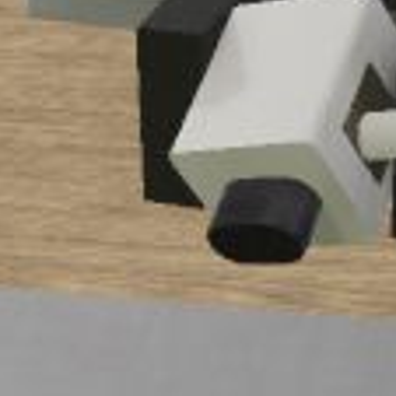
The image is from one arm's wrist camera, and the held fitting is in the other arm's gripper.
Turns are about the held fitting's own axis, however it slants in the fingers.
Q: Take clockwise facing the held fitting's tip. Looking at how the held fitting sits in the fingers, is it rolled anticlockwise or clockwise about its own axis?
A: Anticlockwise

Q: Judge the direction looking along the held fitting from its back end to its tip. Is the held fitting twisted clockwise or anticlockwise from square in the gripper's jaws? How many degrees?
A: 19° clockwise
